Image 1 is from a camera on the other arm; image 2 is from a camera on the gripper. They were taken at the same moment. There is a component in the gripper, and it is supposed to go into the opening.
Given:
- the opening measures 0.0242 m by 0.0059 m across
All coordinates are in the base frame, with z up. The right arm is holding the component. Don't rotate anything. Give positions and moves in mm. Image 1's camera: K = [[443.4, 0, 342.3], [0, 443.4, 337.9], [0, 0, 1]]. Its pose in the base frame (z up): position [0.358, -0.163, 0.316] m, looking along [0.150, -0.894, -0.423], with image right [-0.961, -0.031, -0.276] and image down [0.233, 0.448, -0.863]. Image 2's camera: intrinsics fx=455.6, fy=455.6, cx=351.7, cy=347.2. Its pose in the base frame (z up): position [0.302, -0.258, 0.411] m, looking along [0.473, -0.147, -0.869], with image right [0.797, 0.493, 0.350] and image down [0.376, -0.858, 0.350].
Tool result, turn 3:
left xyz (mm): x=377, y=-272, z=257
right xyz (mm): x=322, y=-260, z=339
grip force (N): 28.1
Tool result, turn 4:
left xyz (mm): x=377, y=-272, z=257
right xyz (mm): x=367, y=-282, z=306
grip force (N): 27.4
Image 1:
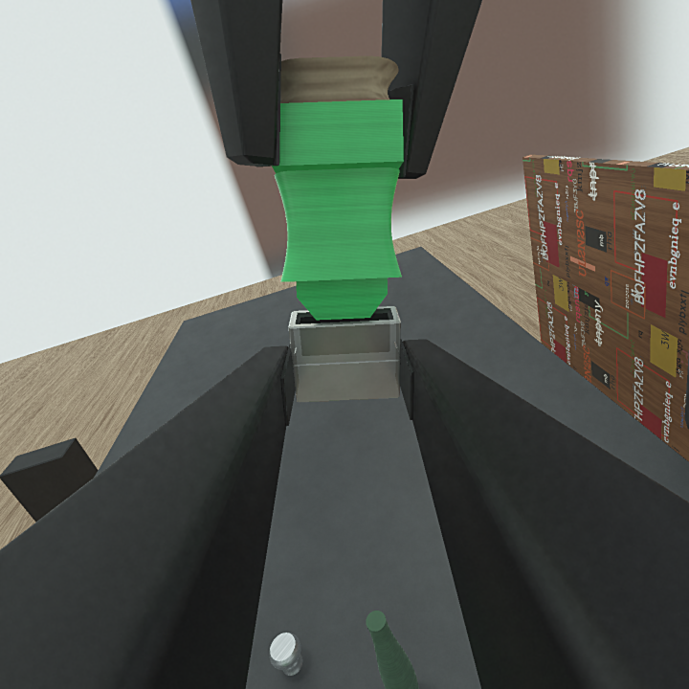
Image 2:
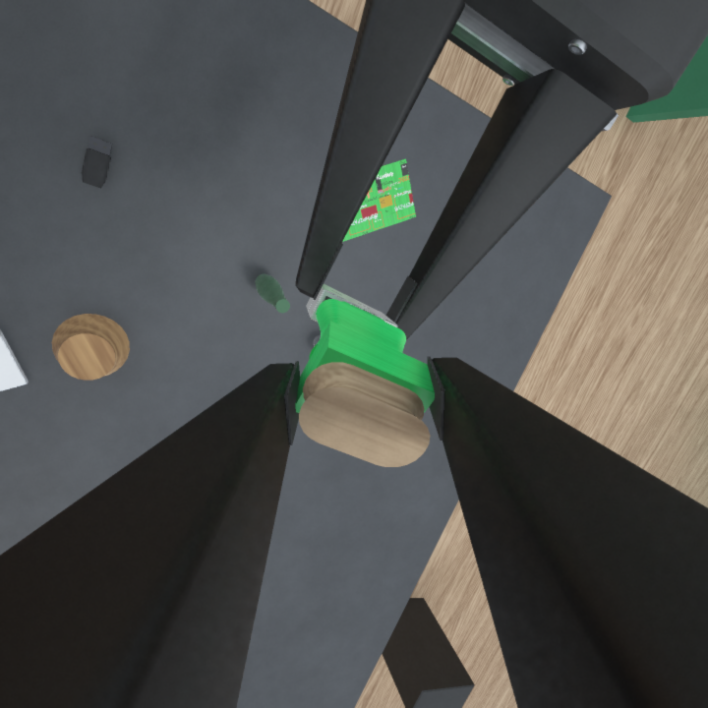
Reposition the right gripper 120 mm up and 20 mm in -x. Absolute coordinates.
x=347, y=-282, z=426
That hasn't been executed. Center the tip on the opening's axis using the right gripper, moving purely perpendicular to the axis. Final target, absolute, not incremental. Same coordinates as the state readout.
x=367, y=-286, z=306
